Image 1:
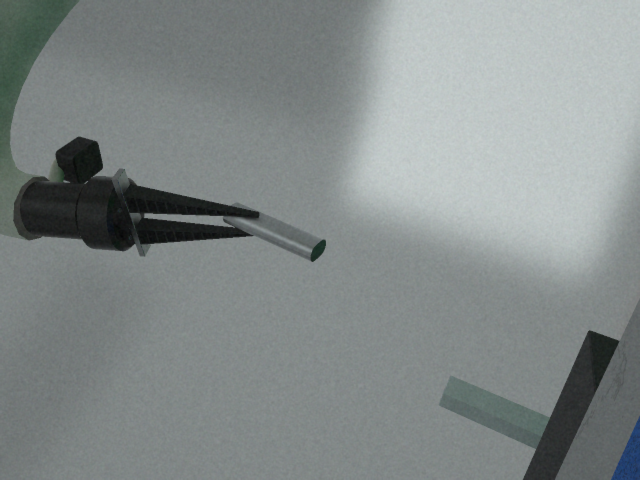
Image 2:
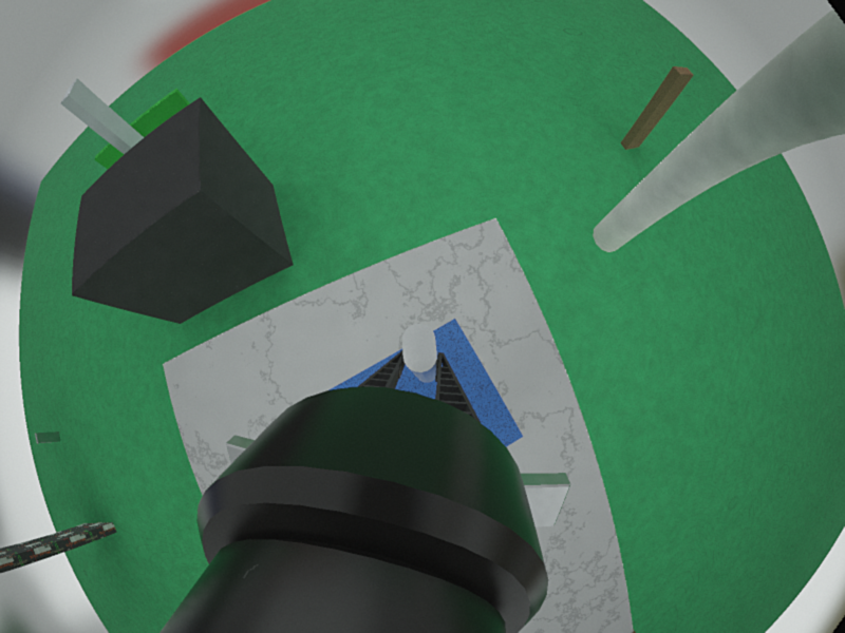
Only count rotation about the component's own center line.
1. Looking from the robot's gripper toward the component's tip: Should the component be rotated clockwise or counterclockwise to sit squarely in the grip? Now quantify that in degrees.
10.1 degrees clockwise

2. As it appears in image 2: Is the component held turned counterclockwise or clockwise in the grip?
Counterclockwise

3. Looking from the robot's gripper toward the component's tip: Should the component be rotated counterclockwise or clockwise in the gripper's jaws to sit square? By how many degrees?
10.1 degrees clockwise
